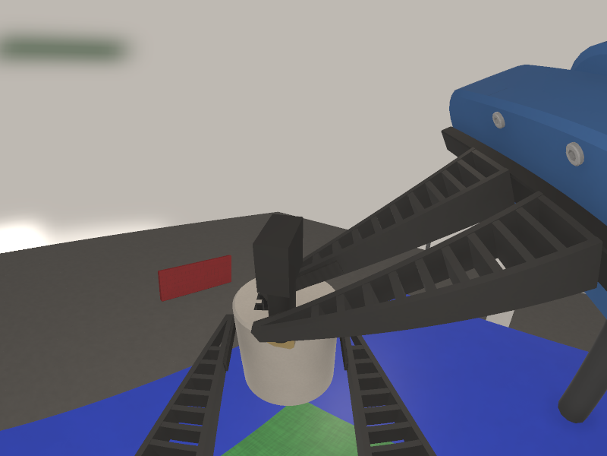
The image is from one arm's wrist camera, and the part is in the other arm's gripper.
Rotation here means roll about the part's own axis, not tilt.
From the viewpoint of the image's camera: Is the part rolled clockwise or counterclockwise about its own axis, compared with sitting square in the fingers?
Clockwise
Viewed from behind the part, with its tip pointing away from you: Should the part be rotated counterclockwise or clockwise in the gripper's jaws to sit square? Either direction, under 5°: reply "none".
Counterclockwise
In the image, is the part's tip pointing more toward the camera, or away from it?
Away
